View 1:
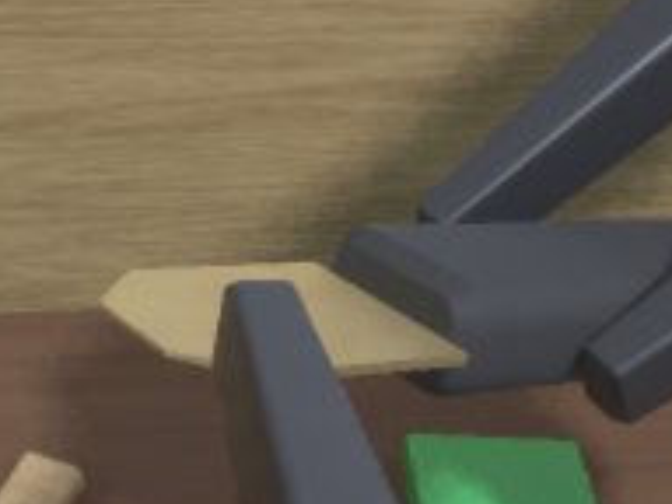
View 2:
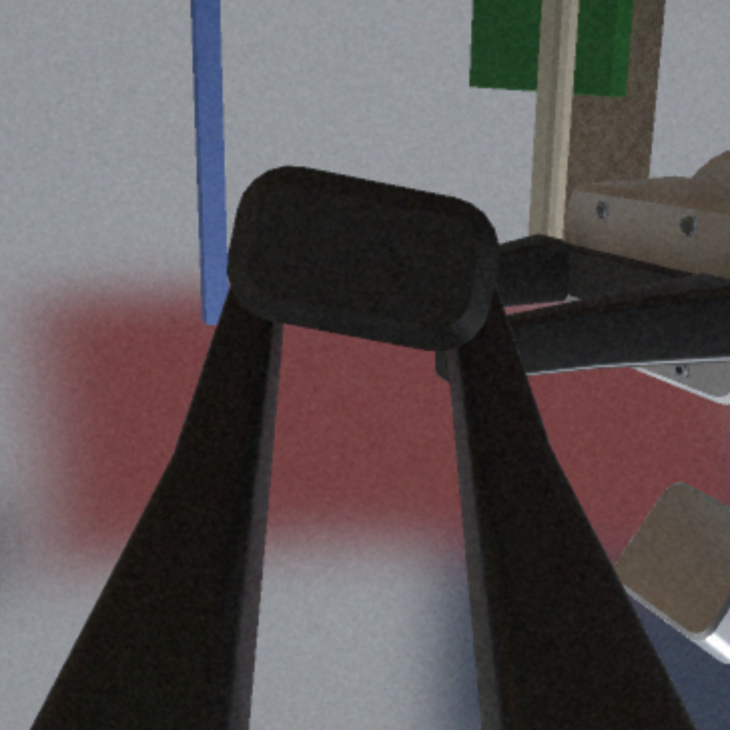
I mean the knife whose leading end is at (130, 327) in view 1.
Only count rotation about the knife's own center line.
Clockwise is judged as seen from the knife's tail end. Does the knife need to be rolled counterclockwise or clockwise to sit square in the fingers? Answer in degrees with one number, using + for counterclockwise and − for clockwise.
11
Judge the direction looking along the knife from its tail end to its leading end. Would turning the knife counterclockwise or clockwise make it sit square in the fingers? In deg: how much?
11 deg counterclockwise
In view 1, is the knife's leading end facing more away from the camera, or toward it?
Toward
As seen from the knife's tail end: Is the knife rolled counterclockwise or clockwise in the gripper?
Clockwise
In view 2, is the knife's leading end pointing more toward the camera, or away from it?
Away
